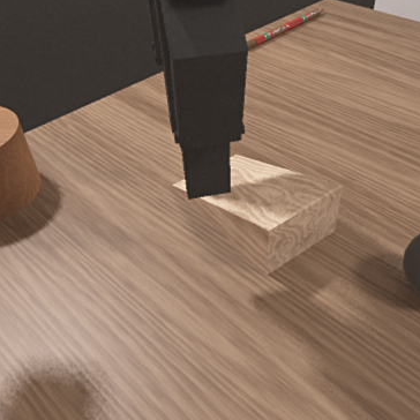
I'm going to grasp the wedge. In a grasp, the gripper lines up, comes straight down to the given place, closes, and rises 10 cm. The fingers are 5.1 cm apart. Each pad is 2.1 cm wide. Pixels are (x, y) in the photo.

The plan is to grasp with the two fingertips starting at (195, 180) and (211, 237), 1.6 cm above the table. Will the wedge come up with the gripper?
No.
